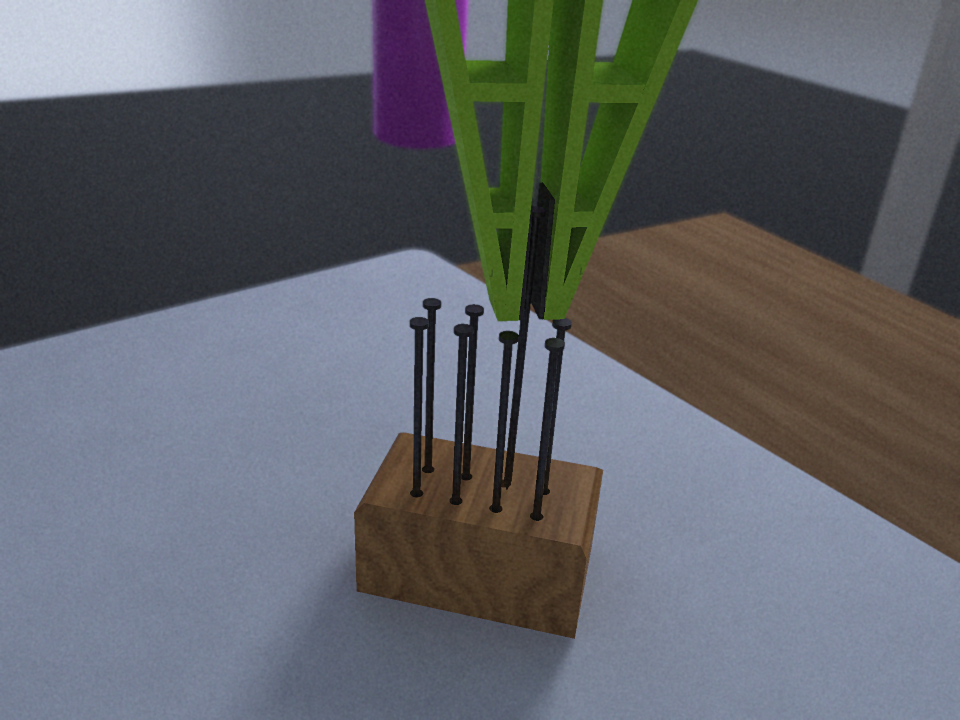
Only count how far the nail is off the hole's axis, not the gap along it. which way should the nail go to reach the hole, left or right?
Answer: left

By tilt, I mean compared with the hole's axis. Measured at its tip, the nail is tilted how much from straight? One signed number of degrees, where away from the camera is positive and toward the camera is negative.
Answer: -2°

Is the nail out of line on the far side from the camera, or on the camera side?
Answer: On the camera side, 2.3 mm.
